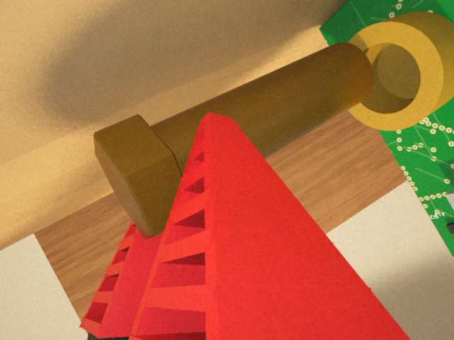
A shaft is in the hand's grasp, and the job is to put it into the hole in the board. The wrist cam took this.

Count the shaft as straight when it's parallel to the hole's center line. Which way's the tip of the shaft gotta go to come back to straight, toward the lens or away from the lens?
Away

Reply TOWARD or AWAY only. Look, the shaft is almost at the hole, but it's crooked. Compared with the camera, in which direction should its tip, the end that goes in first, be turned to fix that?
AWAY

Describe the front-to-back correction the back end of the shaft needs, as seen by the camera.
Leaning toward the camera

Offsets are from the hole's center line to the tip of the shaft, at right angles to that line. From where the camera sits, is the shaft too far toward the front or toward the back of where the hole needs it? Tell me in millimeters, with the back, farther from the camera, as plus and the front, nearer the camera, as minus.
+9 mm

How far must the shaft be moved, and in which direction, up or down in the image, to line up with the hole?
7 mm down

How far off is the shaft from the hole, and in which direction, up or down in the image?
7 mm up

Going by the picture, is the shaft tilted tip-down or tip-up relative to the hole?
tip-up
